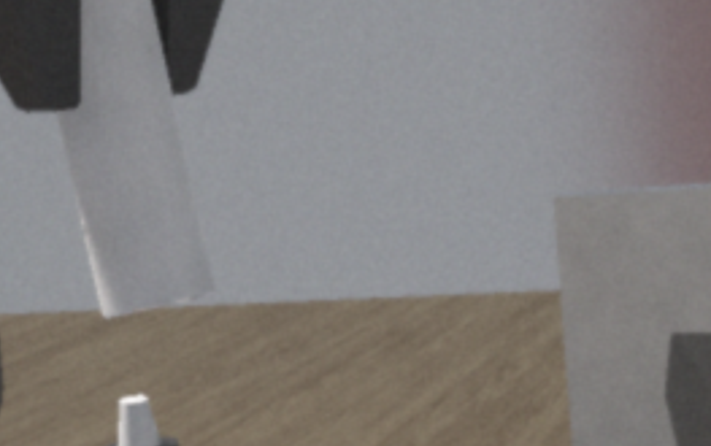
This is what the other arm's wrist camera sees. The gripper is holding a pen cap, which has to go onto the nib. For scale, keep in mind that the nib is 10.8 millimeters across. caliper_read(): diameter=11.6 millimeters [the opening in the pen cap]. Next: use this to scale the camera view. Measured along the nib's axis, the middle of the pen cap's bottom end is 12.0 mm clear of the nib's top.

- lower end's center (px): [160, 305]
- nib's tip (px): [133, 399]
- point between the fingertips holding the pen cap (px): [109, 103]
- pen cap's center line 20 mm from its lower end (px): [123, 143]
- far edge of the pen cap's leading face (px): [159, 303]
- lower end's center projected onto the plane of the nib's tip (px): [172, 401]
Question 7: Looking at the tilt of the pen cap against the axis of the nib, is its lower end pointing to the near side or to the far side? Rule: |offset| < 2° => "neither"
near side
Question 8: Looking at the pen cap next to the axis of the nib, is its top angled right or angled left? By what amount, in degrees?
6° left
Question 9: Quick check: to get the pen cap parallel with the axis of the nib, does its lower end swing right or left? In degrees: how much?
6° left
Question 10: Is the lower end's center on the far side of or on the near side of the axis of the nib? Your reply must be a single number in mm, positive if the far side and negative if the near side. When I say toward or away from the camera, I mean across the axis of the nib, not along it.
-4
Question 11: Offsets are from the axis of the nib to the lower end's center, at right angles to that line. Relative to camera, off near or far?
Near
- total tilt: 9°
